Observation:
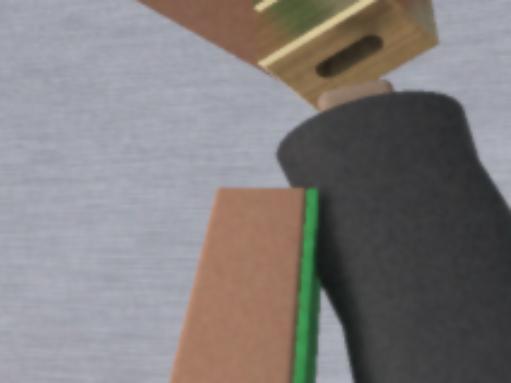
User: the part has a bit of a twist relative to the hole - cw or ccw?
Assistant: cw

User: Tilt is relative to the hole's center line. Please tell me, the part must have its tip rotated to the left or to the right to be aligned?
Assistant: To the right.

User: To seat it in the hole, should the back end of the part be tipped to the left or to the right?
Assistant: left

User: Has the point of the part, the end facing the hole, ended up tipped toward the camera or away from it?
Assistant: Away from it

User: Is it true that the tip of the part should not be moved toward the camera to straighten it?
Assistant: No
